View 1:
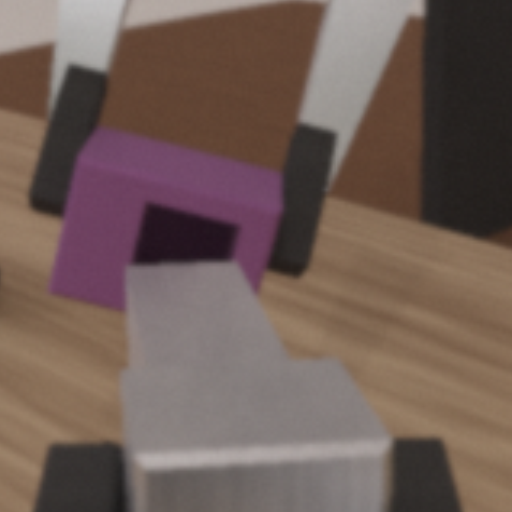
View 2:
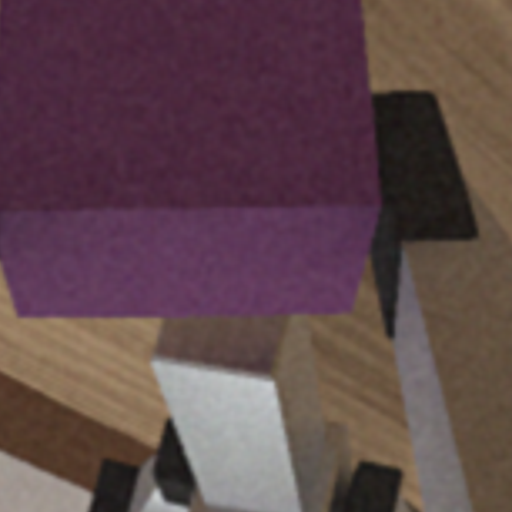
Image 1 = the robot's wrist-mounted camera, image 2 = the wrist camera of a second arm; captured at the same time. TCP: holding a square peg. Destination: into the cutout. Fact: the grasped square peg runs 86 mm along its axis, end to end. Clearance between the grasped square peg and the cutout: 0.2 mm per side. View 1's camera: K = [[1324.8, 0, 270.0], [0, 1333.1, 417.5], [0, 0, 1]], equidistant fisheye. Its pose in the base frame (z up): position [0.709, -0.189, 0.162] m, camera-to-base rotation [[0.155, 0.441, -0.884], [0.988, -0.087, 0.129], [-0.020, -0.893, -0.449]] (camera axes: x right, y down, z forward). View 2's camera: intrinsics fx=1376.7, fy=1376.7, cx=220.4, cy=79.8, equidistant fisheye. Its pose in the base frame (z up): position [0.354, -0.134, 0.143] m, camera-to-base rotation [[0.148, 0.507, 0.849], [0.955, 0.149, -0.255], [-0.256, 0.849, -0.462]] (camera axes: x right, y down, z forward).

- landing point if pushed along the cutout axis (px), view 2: (231, 215)
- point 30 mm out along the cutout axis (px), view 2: (211, 310)
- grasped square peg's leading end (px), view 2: (226, 313)
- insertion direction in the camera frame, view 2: [0.02, -0.52, -0.85]
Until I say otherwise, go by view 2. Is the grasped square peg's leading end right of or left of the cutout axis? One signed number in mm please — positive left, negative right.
-2.0
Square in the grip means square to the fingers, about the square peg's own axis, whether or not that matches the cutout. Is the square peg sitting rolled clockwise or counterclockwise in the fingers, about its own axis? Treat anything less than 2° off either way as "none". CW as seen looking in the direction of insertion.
none
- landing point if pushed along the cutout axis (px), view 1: (193, 259)
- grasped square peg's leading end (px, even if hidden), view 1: (181, 316)
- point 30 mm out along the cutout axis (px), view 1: (168, 317)
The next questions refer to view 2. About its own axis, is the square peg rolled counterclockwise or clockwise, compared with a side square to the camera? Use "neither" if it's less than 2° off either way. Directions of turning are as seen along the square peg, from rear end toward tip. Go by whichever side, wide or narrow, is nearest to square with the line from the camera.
counterclockwise
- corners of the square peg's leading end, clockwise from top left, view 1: (129, 269), (231, 264), (233, 362), (133, 368)
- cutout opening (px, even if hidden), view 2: (214, 211)
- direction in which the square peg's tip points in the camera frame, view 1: [-0.15, -0.34, 0.93]
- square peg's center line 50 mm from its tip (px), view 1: (220, 431)
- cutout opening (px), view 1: (181, 259)
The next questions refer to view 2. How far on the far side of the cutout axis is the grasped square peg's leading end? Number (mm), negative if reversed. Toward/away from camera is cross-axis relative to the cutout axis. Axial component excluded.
-0.4
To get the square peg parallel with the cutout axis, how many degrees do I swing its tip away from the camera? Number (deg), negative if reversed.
-5
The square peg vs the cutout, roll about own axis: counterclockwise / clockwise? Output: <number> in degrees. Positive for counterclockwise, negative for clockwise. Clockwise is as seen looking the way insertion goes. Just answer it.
+15
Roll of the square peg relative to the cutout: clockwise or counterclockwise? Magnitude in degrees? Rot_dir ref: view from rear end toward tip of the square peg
counterclockwise, 15°
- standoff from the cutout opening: 29.7 mm
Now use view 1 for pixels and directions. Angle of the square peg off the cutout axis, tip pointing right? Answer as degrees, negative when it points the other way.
-8
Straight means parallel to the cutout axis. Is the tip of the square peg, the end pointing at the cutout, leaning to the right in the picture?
No
